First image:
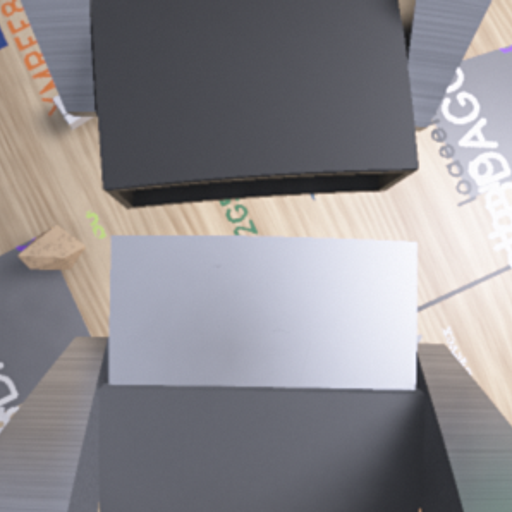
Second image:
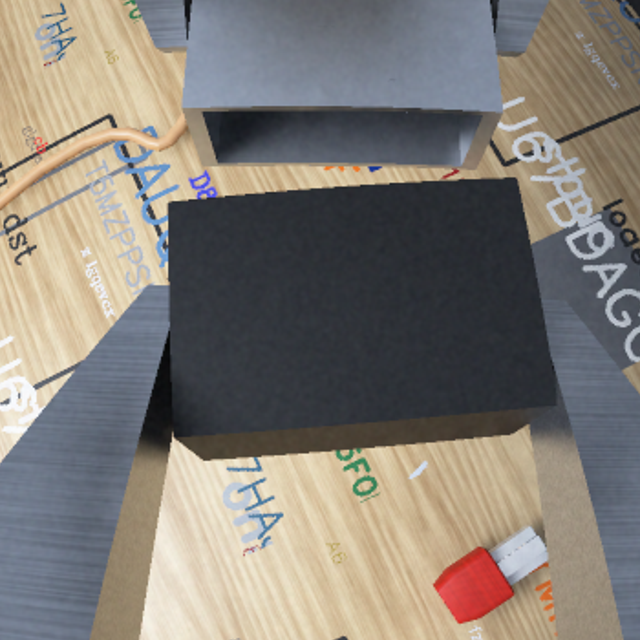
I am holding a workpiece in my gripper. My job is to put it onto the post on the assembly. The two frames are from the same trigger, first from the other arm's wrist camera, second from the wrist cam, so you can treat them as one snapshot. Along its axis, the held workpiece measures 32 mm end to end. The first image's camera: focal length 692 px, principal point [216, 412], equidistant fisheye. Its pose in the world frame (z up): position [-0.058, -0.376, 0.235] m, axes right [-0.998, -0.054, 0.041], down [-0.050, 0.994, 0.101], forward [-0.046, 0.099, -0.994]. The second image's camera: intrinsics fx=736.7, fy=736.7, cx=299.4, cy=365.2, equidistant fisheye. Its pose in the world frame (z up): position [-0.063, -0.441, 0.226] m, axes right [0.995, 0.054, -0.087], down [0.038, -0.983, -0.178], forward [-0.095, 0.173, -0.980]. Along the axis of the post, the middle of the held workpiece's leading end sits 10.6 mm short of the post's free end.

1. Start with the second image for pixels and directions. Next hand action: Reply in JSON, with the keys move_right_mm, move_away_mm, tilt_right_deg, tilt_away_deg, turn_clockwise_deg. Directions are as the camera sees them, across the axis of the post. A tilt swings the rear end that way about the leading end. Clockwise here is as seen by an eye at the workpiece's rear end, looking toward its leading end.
{"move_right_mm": -0.1, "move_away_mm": -6.3, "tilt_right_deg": -5, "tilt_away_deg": 5, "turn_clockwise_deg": 0}
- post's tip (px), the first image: [262, 246]
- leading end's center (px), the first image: [259, 188]
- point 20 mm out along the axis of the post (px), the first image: [263, 122]
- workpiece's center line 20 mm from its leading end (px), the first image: [249, 73]
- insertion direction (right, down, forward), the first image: [-0.01, 1.00, 0.09]
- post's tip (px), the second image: [341, 138]
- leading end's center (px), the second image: [342, 222]
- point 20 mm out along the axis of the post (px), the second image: [342, 271]
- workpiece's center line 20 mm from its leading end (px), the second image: [356, 354]
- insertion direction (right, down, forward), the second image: [0.01, -0.99, 0.16]
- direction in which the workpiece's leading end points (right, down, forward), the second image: [-0.08, -0.97, 0.25]
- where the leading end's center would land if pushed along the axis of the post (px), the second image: [342, 157]
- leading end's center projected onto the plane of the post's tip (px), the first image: [258, 252]
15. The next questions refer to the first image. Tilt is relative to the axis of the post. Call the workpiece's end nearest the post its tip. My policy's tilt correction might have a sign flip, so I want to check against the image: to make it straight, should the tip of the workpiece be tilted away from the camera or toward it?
The tip should be tilted toward the camera.
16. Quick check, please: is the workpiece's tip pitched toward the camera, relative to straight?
No
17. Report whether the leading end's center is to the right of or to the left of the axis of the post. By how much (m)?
left, 0.001 m
